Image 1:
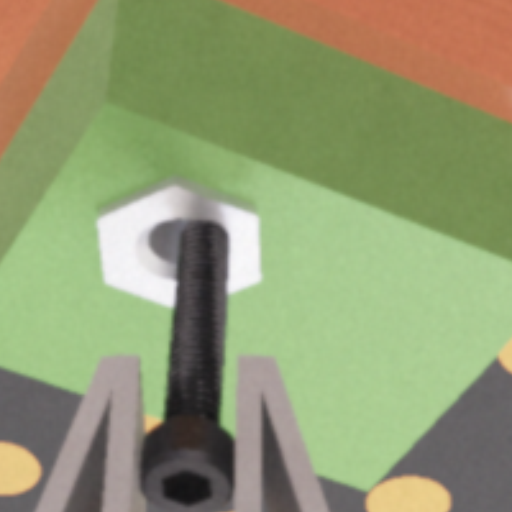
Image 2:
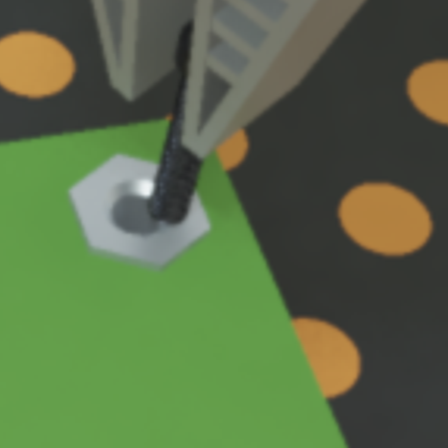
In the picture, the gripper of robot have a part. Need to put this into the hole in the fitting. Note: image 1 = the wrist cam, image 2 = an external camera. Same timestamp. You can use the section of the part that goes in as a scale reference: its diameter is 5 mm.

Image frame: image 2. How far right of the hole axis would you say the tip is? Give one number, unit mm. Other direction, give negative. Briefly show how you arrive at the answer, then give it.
Tip at (167, 211), hole at (139, 208)
Gap along the axis ≈ 0.3 mm
Pushed straight in, it lands at (166, 212)
Its miss has a component of 27.4 px right
Scale that way ≈ 8.63 px/mm
Offset = 27.4 / 8.63 = 3.2 mm
So: 3.2
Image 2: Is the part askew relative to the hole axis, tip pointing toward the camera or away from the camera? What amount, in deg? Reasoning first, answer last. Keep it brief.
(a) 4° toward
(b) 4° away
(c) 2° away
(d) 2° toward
If it were straight, the part would be seen about 40° from end-on
It's seen about 44° from end-on
Its tail end leans 44 - 40 = 4° away from the camera, so its tip points toward the camera
So: a
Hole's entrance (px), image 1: (179, 250)
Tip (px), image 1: (205, 237)
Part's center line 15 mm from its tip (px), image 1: (196, 361)
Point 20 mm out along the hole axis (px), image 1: (169, 430)
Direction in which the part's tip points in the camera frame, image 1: [0.02, -0.51, 0.86]
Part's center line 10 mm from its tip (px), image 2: (183, 152)
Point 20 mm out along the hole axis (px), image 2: (166, 94)
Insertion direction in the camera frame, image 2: [-0.02, 0.65, 0.76]
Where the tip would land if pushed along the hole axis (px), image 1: (205, 235)
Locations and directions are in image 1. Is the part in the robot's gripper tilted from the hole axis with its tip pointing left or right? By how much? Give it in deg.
1° right
